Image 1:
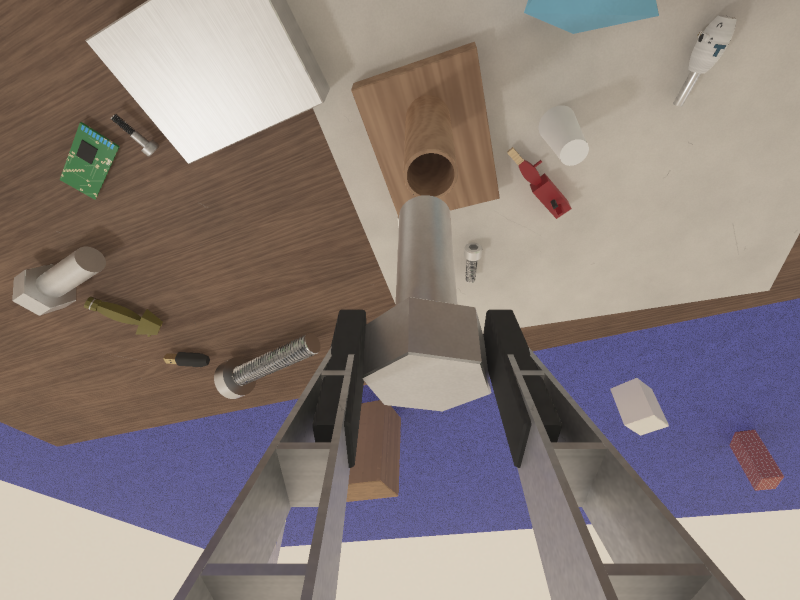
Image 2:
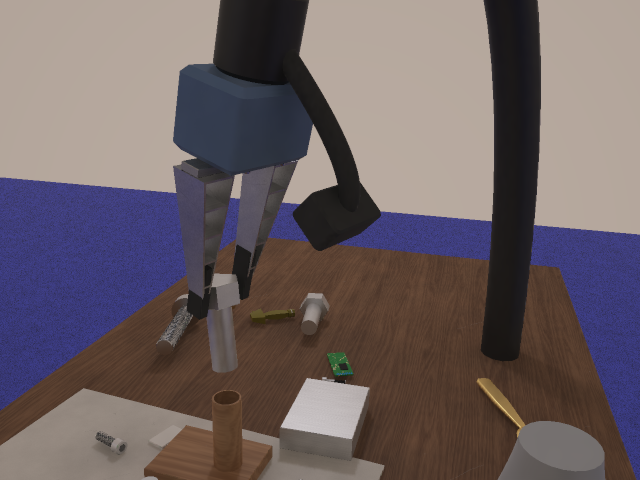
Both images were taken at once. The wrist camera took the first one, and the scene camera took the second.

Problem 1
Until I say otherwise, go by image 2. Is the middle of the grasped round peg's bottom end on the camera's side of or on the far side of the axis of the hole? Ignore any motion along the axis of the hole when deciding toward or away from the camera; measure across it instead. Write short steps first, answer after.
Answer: Image 2: leading end at (225, 366), hole at (226, 397)
Image 1: leading end at (424, 216), hole at (430, 175)
Let g be the gap along the axis, d the offset away from image 2's camera, and s the offset to the right in image 2
s ≈ -0.7 mm
In image 2 it looks 23.3 mm out along the axis: 0.85 g + 0.53 d = 23.3
In image 1 it looks -3.0 mm across the axis (right is positive): -0.76 d - 0.65 s = -3.0
Solving: g = 24.6 mm, d = 4.5 mm
Final answer: far side

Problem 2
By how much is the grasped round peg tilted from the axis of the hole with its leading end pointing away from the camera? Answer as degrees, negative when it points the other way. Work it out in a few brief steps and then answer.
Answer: Leading end at (225, 366)
50 mm back along its center line: (218, 306)
If it were straight, that would be at (223, 308)
The difference has a component of 2.1 px away from the camera
At about 0.53 px/mm, that's 2.1 / 0.53 = 4.0 mm
Its tail end leans asin(4.0 / 50) = 5° that way, so its leading end points towards the camera
Final answer: -5

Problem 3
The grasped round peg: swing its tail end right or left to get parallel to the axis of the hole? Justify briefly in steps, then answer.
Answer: Leading end at (225, 366)
50 mm back along its center line: (218, 306)
If it were straight, that would be at (223, 308)
The difference has a component of 5.3 px left
At about 1.33 px/mm, that's 5.3 / 1.33 = 4.0 mm
Its tail end leans asin(4.0 / 50) = 5° that way, so its leading end points right
Final answer: right
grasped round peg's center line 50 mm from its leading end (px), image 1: (426, 322)
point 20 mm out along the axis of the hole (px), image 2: (226, 375)
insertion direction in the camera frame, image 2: [-0.03, 0.95, 0.30]
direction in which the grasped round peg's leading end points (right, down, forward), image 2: [0.06, 0.97, 0.24]
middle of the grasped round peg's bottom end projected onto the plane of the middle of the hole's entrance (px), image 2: (225, 394)
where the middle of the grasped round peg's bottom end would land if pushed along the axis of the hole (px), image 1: (423, 183)

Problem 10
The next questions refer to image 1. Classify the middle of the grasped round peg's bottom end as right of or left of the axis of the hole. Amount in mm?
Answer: left, 2.9 mm

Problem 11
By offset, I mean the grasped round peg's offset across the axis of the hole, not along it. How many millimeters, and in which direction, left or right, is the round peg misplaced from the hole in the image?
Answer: 2.9 mm, left
